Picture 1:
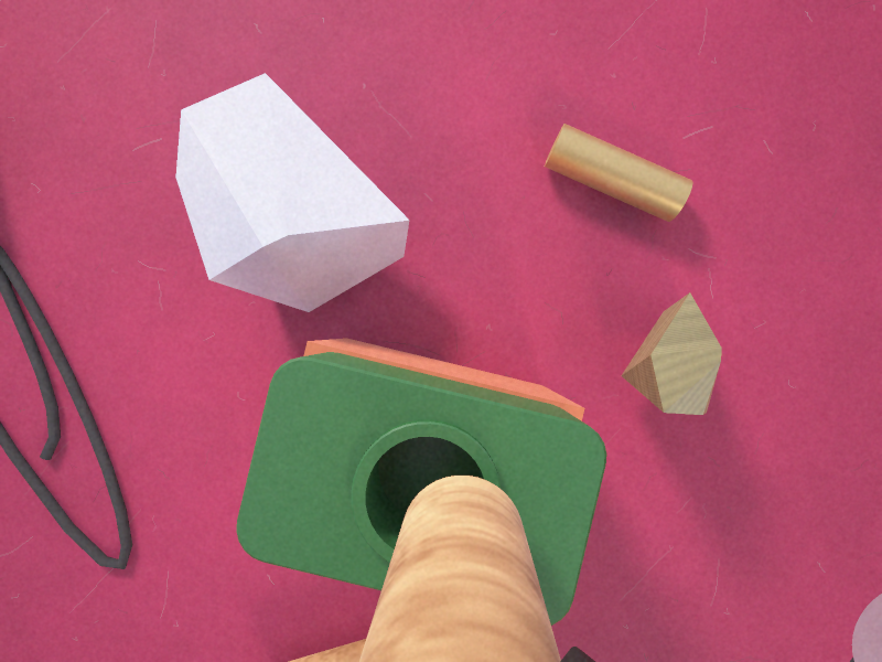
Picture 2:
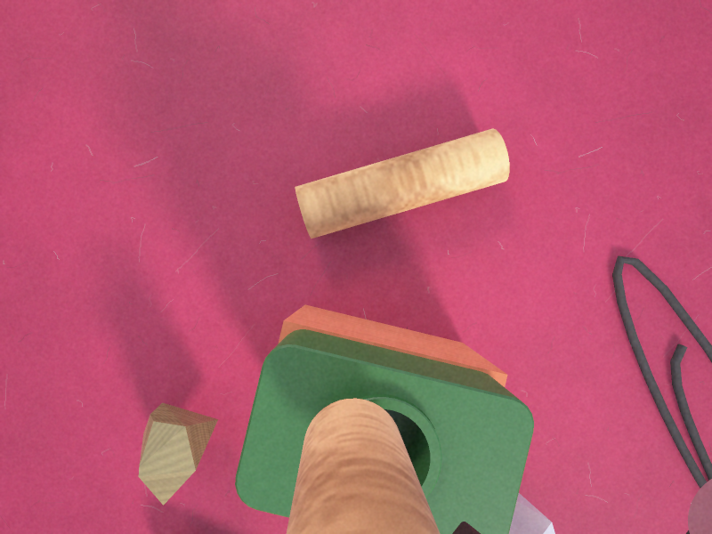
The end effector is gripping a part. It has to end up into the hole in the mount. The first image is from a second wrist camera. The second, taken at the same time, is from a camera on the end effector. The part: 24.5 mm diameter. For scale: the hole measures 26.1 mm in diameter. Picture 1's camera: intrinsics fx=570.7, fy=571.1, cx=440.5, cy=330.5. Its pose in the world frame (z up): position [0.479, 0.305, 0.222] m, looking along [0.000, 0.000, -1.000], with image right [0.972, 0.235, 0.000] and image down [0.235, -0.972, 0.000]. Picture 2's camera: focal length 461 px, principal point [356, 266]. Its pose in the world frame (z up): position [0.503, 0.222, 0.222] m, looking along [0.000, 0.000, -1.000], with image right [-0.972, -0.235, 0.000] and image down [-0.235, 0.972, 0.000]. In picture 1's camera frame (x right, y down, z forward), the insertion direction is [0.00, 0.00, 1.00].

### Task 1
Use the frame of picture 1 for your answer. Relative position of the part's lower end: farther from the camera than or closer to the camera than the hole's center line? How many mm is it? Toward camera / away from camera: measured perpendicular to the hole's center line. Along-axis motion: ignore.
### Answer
farther, 5.7 mm

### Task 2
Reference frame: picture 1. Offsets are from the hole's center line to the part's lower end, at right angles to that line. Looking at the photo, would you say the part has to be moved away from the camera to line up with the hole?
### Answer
No

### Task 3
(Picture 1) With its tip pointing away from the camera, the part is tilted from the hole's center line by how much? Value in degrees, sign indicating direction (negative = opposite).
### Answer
-1

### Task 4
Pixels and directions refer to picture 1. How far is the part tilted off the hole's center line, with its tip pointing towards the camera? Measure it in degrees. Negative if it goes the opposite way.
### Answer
1

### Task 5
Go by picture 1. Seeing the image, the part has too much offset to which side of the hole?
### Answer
The right

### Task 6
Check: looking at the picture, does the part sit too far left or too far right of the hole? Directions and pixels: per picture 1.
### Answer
Too far right

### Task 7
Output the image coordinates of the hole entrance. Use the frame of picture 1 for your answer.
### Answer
[426, 497]

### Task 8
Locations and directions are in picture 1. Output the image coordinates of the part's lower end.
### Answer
[462, 535]

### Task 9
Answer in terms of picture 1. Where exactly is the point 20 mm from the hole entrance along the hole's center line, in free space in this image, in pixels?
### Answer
[423, 530]

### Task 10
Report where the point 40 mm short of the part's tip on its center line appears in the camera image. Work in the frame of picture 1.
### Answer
[460, 649]

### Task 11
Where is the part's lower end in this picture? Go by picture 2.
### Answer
[352, 447]

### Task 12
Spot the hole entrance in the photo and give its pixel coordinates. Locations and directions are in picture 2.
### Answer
[381, 458]

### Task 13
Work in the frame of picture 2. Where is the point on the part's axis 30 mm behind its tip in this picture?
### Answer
[358, 509]

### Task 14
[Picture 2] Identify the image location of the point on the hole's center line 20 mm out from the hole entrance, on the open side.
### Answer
[386, 495]

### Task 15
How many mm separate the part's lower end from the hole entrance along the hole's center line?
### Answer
7.1 mm

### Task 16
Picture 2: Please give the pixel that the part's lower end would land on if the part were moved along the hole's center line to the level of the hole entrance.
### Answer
[352, 437]

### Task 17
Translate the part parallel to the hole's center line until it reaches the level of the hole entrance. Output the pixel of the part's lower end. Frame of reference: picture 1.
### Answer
[461, 523]
